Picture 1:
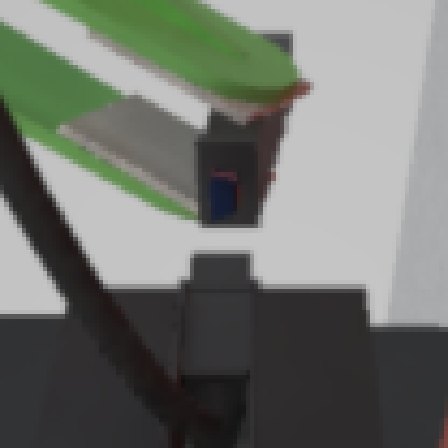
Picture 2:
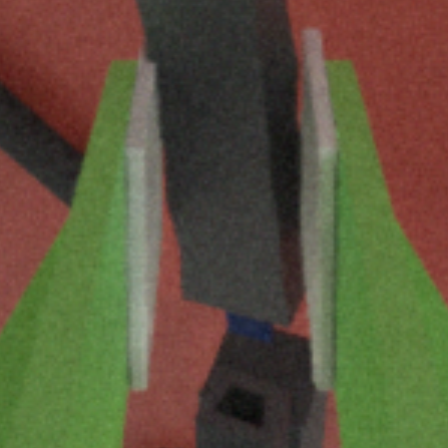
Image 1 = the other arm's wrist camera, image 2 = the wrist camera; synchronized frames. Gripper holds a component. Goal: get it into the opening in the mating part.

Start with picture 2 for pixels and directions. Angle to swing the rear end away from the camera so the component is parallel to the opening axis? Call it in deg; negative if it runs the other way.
-7
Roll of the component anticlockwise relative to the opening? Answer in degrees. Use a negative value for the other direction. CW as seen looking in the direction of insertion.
-2
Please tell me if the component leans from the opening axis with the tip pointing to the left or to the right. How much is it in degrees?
right, 5°
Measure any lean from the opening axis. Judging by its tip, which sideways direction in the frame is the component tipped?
Right
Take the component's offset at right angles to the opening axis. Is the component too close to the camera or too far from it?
Too close
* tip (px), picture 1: x=221, y=203
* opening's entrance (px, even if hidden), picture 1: x=222, y=287
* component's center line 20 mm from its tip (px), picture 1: x=238, y=154
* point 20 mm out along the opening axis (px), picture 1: x=226, y=207
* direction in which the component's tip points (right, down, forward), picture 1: [-0.09, 0.45, -0.89]
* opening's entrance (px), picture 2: x=243, y=404
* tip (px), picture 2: x=255, y=326
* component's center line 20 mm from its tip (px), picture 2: x=238, y=193
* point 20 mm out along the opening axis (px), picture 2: x=243, y=307
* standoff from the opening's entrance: 18 mm
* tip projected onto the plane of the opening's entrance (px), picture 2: x=253, y=413
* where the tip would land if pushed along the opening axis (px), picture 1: x=216, y=276
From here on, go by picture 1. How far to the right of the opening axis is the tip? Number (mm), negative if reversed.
-1
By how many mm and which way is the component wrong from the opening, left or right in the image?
1 mm left
